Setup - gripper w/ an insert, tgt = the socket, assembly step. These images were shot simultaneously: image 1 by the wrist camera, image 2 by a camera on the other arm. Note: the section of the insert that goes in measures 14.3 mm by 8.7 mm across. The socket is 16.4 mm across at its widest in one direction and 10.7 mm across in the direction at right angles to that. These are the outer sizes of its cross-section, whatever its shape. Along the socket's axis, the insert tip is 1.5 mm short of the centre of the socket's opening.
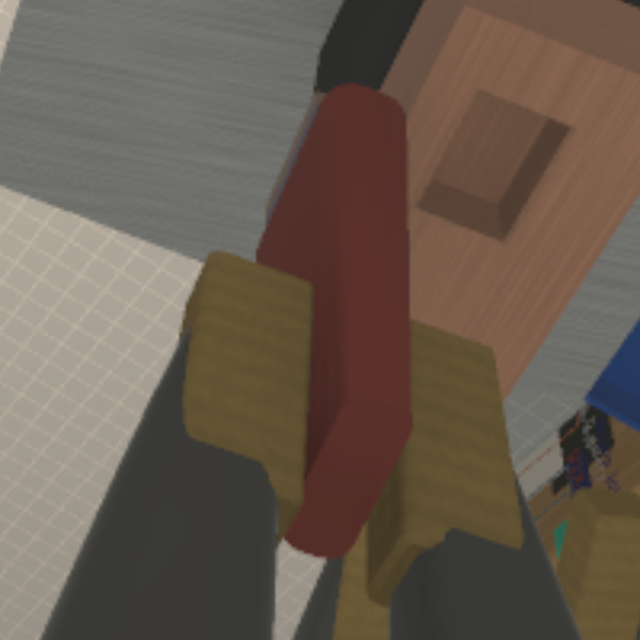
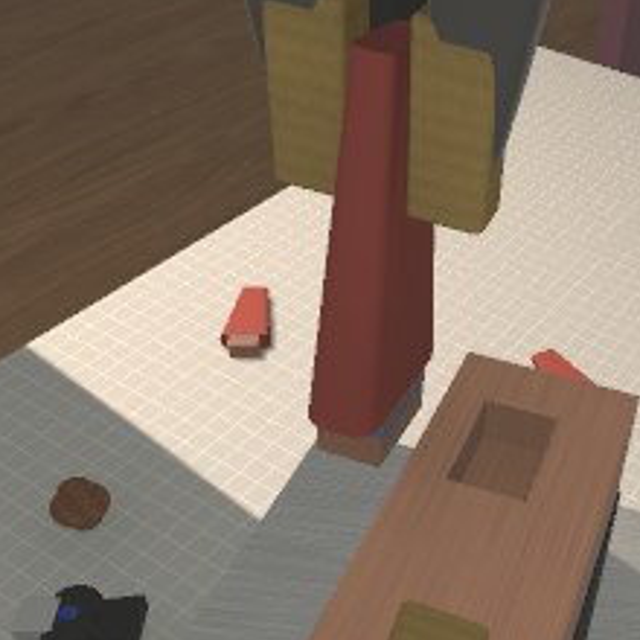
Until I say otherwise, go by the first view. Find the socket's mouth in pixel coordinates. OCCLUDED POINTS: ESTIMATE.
(491, 171)
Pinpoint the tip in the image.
(327, 158)
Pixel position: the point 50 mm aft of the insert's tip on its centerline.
(346, 479)
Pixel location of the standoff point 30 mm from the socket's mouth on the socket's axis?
(516, 363)
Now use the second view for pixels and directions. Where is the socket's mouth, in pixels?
(504, 445)
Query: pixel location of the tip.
(371, 429)
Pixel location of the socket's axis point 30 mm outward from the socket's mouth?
(520, 259)
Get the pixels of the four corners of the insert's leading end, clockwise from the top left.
(363, 395), (418, 411), (379, 468), (319, 449)
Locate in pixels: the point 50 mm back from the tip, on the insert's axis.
(396, 37)
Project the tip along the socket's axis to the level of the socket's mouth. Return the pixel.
(371, 437)
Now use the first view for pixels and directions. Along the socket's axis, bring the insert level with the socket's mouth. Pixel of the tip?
(328, 151)
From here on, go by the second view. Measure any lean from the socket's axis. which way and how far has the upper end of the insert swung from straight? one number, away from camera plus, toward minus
+7°
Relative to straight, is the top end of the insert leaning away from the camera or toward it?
It leans 7 degrees away from the camera.
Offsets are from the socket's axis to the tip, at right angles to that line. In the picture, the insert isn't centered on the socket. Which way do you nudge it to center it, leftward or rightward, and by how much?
Rightward, 18 mm
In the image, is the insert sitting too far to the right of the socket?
No
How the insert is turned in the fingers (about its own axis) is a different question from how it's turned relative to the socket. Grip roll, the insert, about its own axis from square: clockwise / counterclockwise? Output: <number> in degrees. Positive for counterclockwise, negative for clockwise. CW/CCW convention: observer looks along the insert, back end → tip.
0
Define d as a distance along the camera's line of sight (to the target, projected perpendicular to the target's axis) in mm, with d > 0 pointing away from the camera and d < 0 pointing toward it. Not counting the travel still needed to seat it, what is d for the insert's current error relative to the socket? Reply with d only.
1
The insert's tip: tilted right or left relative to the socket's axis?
left
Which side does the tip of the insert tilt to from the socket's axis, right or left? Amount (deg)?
left, 5°
